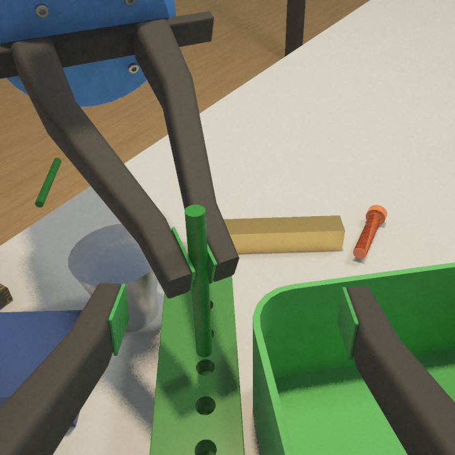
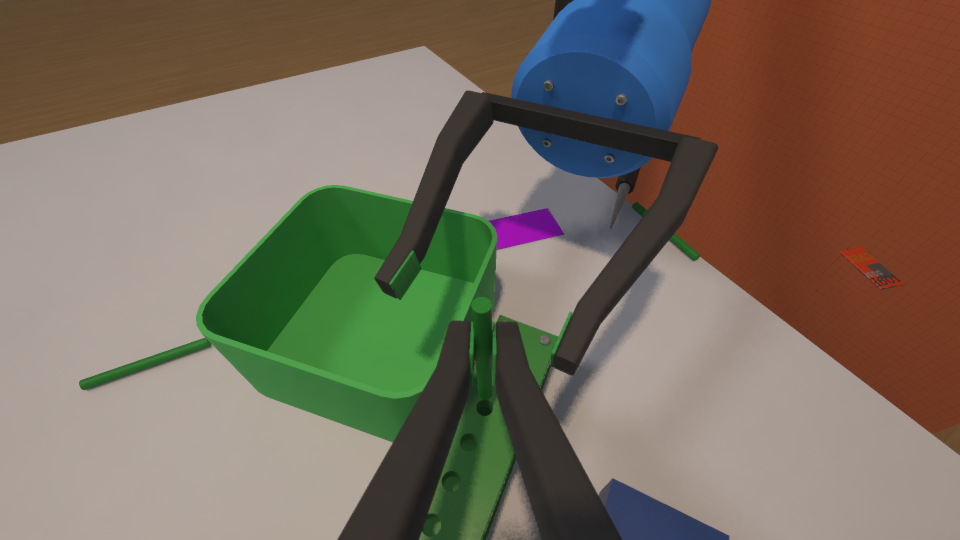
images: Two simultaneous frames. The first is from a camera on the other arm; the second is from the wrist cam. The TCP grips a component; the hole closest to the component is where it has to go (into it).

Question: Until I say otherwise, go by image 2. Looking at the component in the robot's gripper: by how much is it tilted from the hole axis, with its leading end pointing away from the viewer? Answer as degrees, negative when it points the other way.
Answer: 0.4
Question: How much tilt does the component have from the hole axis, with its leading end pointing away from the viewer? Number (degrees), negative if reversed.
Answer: 0.4
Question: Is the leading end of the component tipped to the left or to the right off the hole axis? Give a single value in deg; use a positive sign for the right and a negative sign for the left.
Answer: 1.6
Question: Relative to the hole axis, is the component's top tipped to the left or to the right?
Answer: Left
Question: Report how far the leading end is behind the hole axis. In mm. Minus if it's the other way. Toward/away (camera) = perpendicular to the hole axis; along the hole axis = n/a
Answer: 1
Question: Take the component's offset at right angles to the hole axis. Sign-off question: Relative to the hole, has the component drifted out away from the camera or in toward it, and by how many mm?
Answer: Out away from the camera, 1 mm
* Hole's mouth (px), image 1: [205, 367]
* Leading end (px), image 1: [204, 350]
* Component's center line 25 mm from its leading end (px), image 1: [201, 302]
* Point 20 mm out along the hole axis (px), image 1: [201, 333]
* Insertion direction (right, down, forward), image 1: [0.03, 0.79, 0.62]
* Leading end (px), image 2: [485, 393]
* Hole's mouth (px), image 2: [484, 407]
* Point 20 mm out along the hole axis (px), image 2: [485, 387]
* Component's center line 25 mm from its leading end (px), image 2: [484, 364]
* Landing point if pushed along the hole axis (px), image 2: [485, 404]
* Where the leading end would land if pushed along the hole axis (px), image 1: [206, 370]
